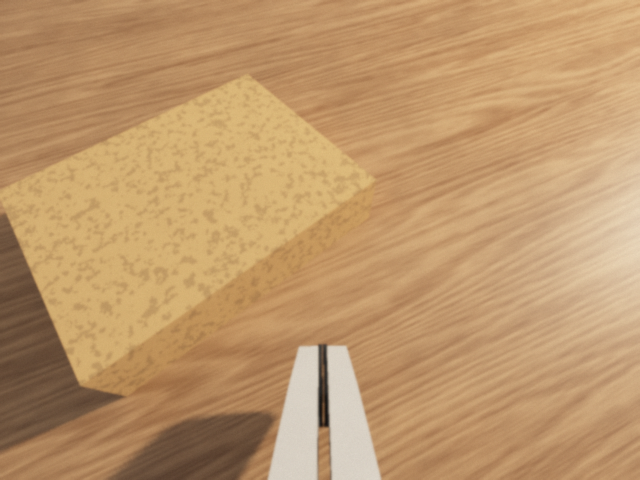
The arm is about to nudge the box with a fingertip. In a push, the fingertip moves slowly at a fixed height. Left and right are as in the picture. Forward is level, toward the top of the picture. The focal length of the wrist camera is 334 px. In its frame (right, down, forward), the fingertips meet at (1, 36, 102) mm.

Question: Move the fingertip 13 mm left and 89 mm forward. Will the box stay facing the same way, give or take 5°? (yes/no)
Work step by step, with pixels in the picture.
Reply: The push goes from (322, 358) to (291, 149).
In the picture, it goes mostly up.
The center of mass is at (198, 205). Projected to the push's height, it's at (196, 201).
The push's line passes right of the center of mass.
Pushing up, right of the center of mass, turns it counterclockwise.
Answer: no

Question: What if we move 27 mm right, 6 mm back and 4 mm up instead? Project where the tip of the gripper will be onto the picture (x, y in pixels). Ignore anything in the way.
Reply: (417, 377)

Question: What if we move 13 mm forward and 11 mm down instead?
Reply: (322, 328)
